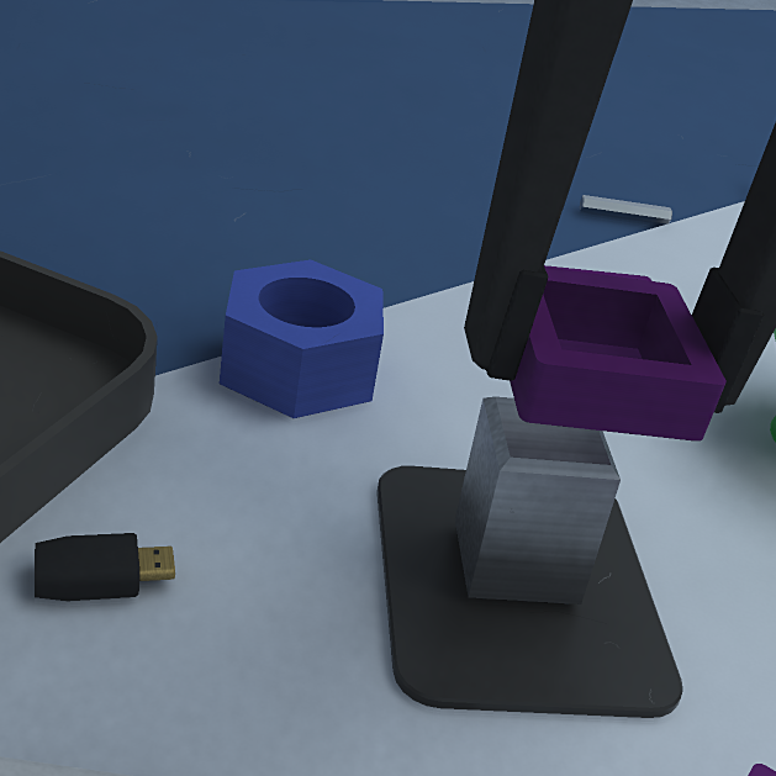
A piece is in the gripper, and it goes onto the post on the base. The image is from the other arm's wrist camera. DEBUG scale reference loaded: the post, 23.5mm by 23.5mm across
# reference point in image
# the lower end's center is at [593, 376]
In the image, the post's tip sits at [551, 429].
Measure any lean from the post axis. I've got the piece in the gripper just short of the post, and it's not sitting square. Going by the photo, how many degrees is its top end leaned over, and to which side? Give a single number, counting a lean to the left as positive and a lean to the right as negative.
-2°
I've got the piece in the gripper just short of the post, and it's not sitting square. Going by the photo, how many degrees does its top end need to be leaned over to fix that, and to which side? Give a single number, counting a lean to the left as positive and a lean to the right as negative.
2°
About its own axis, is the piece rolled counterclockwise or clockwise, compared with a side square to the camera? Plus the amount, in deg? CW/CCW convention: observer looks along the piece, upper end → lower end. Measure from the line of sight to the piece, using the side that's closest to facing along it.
22° counterclockwise
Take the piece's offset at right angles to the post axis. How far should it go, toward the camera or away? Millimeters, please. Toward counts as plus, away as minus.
+2 mm
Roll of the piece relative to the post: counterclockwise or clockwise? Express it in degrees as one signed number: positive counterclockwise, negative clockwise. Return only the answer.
0
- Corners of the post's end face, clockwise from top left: [495, 396], [589, 404], [611, 465], [510, 457]
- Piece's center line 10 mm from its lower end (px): [607, 333]
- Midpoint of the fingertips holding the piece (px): [596, 372]
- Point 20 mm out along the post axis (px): [574, 344]
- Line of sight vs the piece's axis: 59°
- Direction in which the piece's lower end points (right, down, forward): [-0.19, 0.84, 0.51]
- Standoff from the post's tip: 13 mm
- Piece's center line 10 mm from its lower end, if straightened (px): [605, 332]
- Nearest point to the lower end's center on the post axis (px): [566, 376]
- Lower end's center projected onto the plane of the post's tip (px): [577, 430]
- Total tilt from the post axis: 2°
